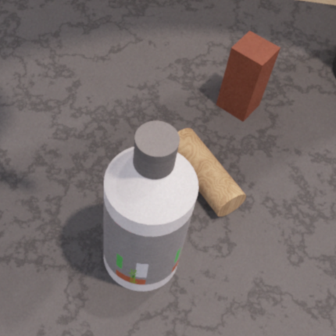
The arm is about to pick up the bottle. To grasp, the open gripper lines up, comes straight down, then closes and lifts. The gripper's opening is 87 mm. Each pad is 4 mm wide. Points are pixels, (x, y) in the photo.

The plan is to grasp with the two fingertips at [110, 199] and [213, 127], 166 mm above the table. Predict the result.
A finger catches its edge, and pushes it aside.
